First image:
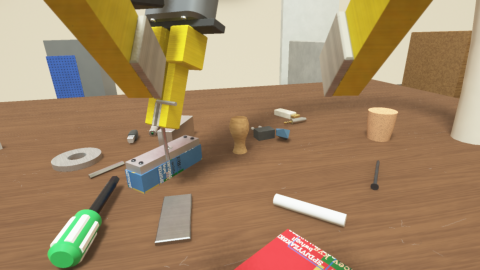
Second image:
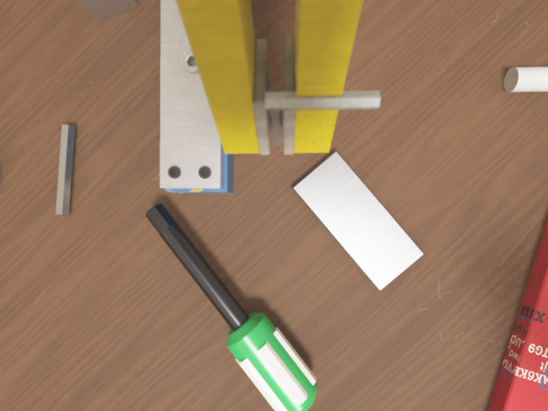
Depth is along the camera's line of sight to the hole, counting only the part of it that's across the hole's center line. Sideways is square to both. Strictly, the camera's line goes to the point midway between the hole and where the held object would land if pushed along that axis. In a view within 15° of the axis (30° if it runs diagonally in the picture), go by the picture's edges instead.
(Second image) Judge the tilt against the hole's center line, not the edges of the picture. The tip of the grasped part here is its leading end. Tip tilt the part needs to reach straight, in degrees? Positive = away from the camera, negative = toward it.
-2°

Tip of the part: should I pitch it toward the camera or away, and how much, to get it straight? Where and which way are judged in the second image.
Toward, 2°

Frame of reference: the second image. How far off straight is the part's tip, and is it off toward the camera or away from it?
2°, away from the camera

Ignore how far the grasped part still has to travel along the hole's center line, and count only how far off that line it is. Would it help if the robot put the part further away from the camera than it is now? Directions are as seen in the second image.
Yes

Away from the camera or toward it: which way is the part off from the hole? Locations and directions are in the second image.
toward

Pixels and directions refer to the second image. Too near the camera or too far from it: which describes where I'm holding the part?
Too near the camera.

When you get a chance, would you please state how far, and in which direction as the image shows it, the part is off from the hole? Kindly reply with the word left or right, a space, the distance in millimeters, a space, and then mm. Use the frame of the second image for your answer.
right 14.1 mm
